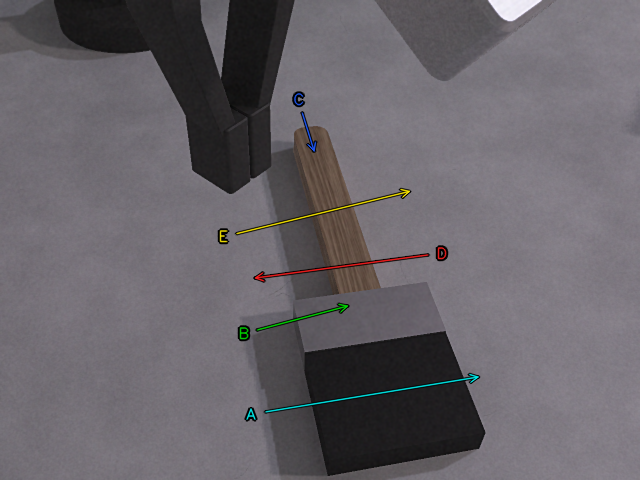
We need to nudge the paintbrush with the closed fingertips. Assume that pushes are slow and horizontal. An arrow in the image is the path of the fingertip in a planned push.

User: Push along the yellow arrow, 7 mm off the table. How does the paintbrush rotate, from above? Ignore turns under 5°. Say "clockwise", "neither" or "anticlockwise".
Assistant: clockwise
